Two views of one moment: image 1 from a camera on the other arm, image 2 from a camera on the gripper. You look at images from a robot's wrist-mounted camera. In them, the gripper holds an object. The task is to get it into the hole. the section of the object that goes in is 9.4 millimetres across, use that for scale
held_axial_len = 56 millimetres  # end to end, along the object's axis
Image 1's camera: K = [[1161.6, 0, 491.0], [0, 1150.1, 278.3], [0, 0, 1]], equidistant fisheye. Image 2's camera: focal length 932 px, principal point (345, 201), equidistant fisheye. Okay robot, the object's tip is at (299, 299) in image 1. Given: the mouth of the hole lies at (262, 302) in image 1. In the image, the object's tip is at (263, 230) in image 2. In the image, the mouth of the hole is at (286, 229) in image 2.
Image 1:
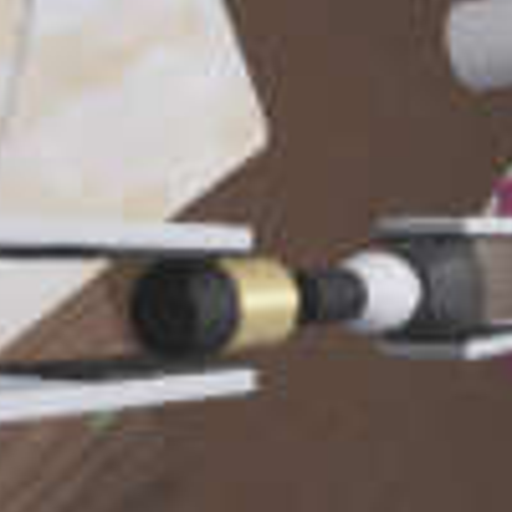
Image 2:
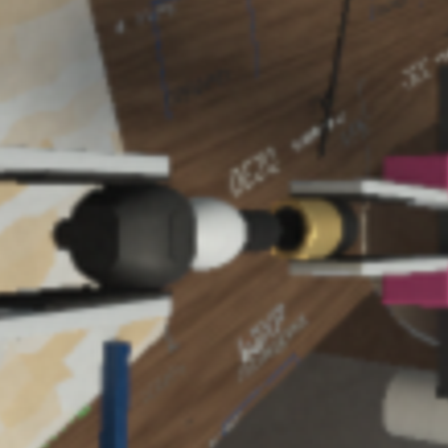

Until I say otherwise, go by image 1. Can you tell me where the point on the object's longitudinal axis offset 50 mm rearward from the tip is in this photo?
(443, 286)
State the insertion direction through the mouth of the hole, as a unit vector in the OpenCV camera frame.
[-0.44, 0.03, -0.90]
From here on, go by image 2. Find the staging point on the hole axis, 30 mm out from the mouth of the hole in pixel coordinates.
(211, 232)
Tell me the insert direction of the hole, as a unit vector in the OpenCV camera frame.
[0.46, 0.00, 0.89]
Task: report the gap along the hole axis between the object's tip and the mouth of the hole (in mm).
10 mm
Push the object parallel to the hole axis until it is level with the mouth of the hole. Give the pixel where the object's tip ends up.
(286, 229)
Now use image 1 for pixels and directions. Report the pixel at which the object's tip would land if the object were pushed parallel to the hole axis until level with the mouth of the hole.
(262, 302)
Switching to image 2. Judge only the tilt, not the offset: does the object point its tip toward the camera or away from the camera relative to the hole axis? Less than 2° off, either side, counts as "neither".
neither
